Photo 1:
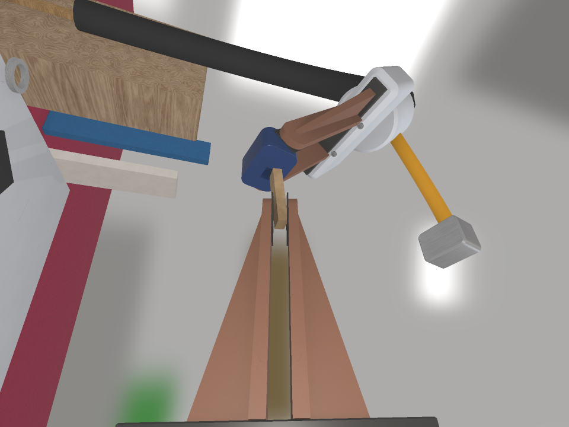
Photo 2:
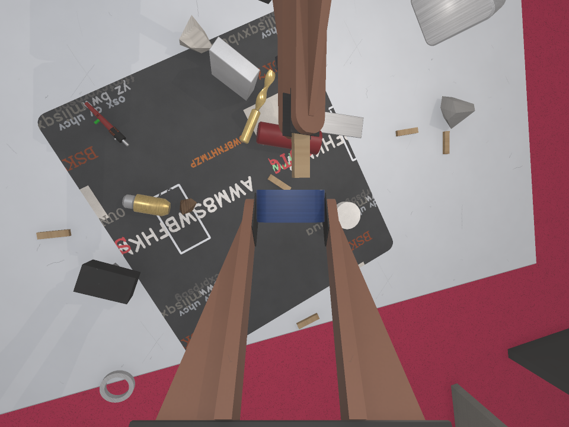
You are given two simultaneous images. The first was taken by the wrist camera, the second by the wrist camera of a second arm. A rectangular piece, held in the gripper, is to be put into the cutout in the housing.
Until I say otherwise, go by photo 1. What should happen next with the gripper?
Swing the rectangular piece's tail end 3° left and 3° towards the camera, pivoting on its tip. Roll it 17° clockwise, as seen from its tail end. Move the rectangular piece 4.4 mm left and 6.6 mm away from the camera. Then guide it straight in.

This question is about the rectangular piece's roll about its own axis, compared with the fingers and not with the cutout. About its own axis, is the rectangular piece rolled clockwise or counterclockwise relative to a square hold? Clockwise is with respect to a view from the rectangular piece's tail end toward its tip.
clockwise
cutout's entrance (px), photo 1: [267, 173]
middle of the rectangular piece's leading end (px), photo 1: [275, 173]
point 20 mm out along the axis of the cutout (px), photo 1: [268, 199]
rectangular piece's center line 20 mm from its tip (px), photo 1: [278, 202]
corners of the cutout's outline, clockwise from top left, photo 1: [267, 167], [276, 170], [268, 180], [259, 176]
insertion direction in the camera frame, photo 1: [-0.05, -0.80, 0.60]
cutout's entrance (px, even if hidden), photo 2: [285, 189]
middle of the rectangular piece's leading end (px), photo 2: [300, 177]
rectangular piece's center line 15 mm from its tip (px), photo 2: [300, 147]
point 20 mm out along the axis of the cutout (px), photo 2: [285, 150]
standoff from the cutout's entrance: 6.3 mm
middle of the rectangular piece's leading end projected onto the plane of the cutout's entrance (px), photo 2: [300, 189]
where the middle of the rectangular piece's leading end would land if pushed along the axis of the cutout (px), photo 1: [275, 165]

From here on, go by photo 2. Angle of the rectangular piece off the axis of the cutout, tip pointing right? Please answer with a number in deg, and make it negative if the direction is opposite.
+1

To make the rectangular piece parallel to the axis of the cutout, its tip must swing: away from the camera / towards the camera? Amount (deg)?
4° towards

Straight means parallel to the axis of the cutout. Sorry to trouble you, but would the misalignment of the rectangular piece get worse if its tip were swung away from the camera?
Yes
